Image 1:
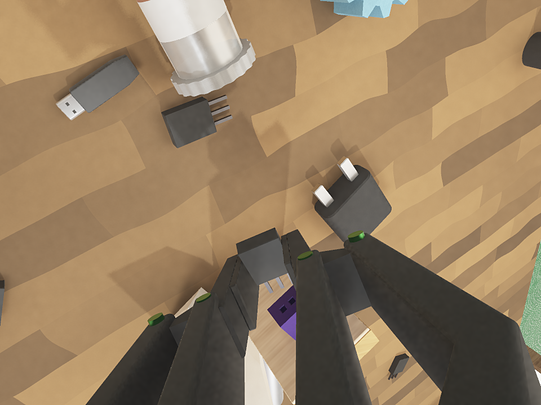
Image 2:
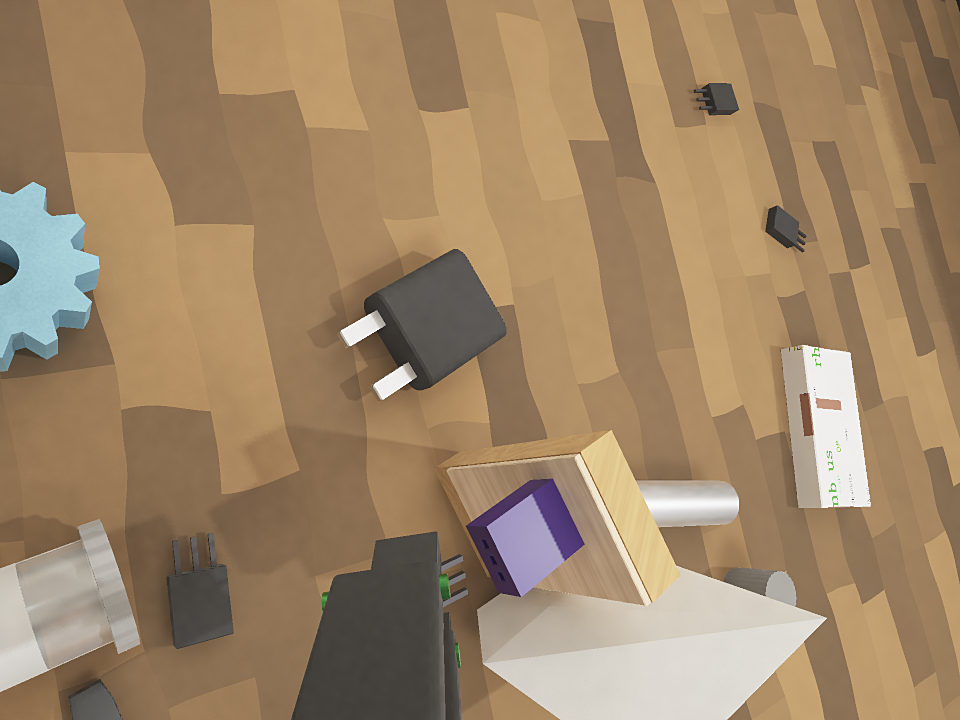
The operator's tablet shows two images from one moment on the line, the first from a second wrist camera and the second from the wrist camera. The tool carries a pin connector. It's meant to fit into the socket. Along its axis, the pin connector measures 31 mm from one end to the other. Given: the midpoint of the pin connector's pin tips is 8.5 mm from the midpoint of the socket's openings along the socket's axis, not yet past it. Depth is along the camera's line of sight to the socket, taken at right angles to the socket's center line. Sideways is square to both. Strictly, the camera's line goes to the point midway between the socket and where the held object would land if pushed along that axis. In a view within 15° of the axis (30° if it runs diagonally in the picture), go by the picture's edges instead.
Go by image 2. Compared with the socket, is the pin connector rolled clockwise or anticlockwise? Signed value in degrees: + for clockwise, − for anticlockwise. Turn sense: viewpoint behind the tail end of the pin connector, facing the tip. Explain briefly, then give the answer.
Across its tip, its midline runs from (461, 554) to (466, 592)
Matched to the socket, that would run from (457, 553) to (470, 594)
So it's rolled about 19° clockwise
Final answer: 19

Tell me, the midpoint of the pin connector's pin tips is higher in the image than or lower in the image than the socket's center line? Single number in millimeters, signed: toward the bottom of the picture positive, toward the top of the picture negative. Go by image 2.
-1.9

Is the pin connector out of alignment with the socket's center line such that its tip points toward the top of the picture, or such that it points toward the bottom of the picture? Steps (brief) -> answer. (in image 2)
Tip at (463, 574)
10 mm back along its center line: (432, 589)
If it were straight, that would be at (435, 595)
The difference has a component of 6.3 px toward the top of the picture
At about 3.91 px/mm, that's 6.3 / 3.91 = 1.6 mm
Its tail end leans asin(1.6 / 10) = 9° that way, so its tip points toward the bottom of the picture
Final answer: down
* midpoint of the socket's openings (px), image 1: (291, 300)
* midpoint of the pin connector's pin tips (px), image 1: (282, 286)
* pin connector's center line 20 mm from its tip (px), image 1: (266, 257)
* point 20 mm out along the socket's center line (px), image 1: (270, 279)
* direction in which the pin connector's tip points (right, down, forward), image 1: [0.34, 0.71, 0.62]
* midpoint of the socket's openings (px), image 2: (492, 560)
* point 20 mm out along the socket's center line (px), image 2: (436, 603)
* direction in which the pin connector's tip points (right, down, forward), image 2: [0.81, -0.24, 0.54]
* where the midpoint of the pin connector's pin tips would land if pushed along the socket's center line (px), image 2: (486, 556)
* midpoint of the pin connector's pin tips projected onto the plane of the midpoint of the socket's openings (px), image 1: (291, 295)
